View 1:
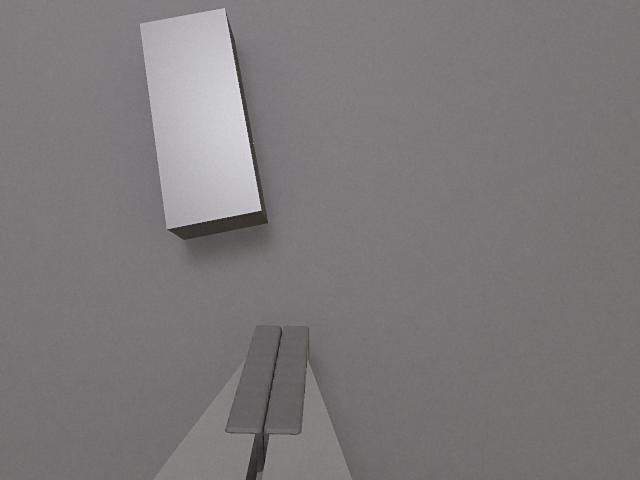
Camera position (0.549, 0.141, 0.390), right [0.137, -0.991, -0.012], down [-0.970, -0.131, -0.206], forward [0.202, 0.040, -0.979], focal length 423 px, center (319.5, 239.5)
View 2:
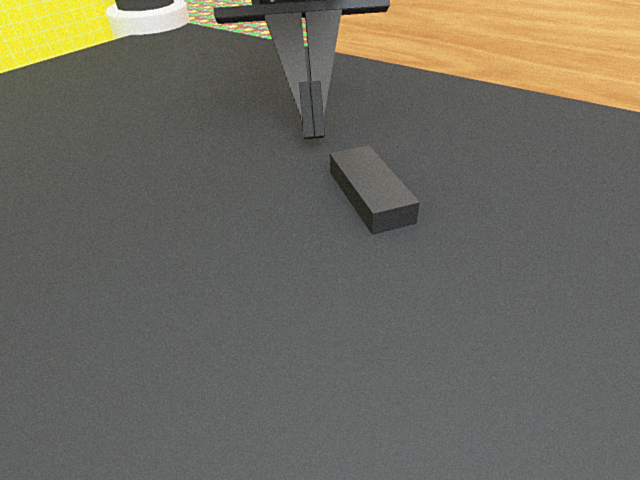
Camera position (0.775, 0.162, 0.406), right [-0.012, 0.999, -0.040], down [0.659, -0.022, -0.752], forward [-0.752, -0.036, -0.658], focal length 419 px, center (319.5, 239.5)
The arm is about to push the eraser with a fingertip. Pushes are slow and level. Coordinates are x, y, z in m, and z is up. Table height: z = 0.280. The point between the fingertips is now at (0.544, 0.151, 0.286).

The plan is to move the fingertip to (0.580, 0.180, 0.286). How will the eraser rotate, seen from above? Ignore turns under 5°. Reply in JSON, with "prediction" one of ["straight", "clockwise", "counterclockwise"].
{"prediction": "clockwise"}

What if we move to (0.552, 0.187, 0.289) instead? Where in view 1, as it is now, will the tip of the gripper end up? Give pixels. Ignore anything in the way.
(135, 288)

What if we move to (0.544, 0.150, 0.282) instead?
(287, 342)

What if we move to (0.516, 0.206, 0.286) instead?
(24, 434)

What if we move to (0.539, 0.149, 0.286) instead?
(288, 364)
